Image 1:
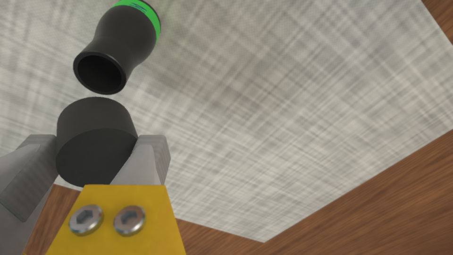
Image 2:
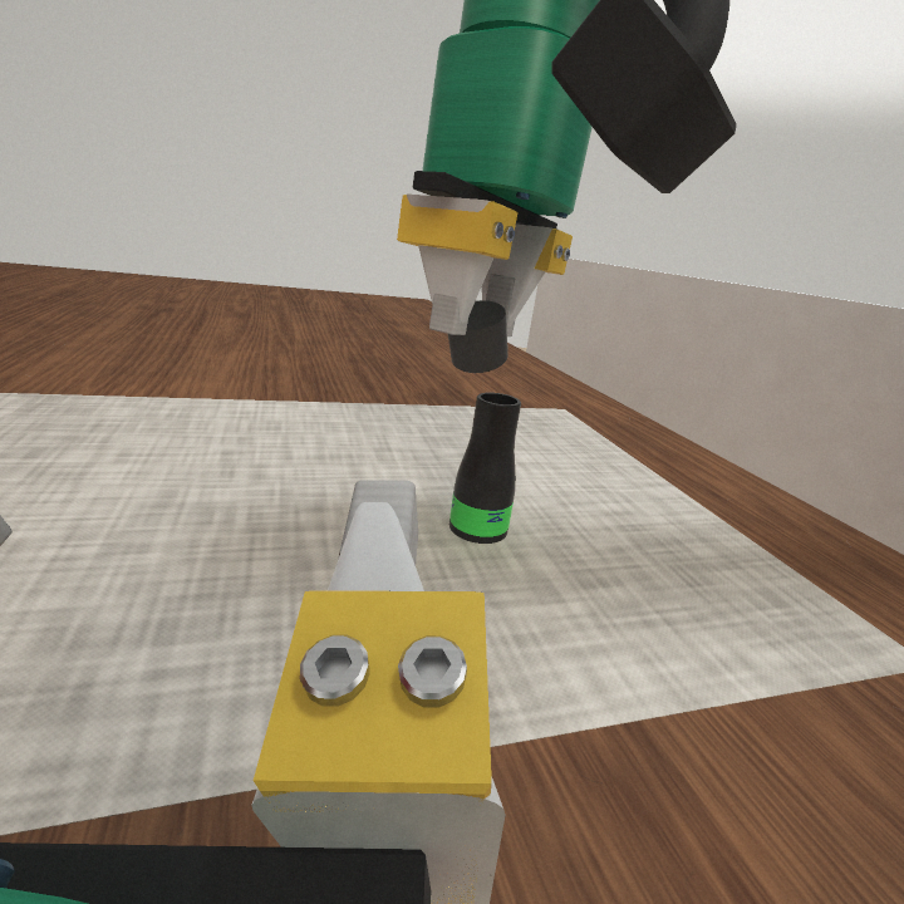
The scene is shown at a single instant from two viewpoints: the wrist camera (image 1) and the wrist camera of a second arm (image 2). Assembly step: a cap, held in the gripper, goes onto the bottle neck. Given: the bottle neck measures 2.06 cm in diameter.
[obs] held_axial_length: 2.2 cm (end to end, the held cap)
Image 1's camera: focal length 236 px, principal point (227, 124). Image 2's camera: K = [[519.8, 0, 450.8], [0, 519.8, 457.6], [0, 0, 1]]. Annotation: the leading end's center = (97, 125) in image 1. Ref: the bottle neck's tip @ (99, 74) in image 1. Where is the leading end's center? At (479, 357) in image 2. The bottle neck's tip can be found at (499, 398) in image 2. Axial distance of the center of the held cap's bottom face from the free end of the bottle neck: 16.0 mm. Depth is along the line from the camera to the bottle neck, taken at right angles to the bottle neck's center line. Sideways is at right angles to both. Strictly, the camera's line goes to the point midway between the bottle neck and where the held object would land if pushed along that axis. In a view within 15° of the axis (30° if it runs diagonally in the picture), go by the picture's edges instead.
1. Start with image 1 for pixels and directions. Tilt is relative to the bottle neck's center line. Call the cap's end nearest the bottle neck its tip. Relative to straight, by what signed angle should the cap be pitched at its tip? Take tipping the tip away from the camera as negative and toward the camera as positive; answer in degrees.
+18°
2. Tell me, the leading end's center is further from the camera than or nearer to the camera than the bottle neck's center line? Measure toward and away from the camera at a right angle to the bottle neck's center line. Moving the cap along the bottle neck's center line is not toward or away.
further
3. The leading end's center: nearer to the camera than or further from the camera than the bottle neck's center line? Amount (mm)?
further, 11.0 mm
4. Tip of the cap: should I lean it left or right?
Right.
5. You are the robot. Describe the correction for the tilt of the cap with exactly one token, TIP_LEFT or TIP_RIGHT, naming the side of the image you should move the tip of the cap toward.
TIP_RIGHT
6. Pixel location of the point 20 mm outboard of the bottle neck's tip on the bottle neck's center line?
(80, 101)
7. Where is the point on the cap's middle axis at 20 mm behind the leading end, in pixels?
(102, 157)
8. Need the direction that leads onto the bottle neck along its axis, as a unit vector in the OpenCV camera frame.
[-0.07, -0.64, 0.77]
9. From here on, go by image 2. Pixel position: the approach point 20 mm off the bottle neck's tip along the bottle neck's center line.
(506, 355)
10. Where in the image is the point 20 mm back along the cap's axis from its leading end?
(475, 317)
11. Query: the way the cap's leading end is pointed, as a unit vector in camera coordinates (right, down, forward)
[0.12, 0.72, 0.68]
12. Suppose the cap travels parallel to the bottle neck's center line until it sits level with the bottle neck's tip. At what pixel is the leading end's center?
(474, 390)
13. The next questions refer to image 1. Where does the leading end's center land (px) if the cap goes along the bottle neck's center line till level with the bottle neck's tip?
(109, 102)
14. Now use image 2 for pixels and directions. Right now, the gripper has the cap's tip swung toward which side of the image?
Right
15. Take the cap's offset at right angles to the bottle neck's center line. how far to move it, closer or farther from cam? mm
closer, 7.8 mm
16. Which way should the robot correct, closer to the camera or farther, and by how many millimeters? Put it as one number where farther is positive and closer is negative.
-7.8 mm
